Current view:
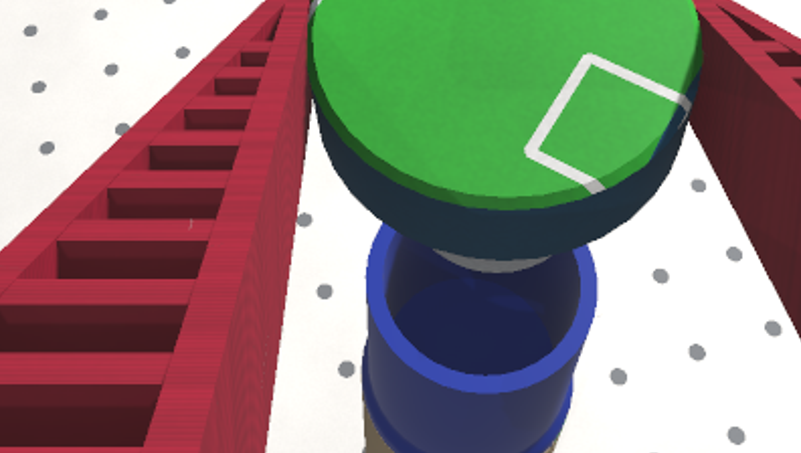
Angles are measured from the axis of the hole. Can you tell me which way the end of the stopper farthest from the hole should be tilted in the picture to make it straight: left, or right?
Right

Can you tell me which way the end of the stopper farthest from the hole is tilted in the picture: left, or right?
Left

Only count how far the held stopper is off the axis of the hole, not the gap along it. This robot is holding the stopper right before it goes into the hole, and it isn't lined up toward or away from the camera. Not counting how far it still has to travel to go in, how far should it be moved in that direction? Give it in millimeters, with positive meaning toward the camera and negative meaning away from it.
-2.7 mm
